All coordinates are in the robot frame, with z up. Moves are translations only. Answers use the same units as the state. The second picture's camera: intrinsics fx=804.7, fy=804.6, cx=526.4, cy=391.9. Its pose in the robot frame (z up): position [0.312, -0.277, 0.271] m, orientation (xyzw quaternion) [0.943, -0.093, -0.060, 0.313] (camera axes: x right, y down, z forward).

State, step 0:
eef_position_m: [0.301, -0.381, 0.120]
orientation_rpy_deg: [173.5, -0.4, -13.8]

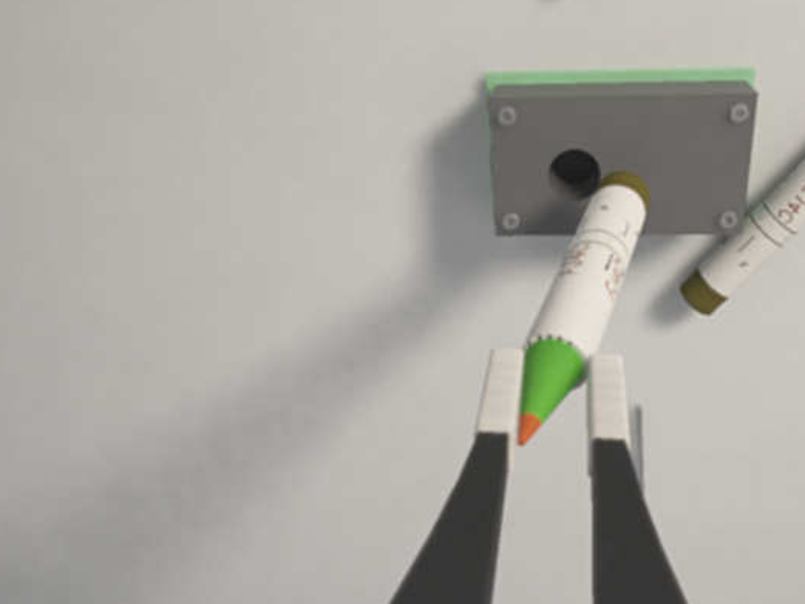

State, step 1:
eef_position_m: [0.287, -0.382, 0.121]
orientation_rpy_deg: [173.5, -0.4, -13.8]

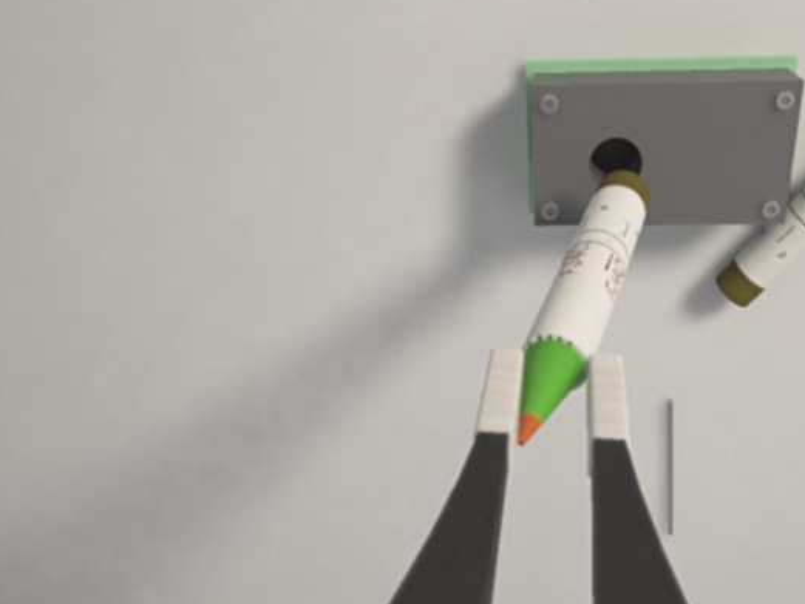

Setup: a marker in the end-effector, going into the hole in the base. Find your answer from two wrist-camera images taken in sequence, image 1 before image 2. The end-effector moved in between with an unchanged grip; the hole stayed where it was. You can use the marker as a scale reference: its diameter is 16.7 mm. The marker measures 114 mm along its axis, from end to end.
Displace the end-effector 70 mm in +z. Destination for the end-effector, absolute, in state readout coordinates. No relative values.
[0.287, -0.382, 0.191]
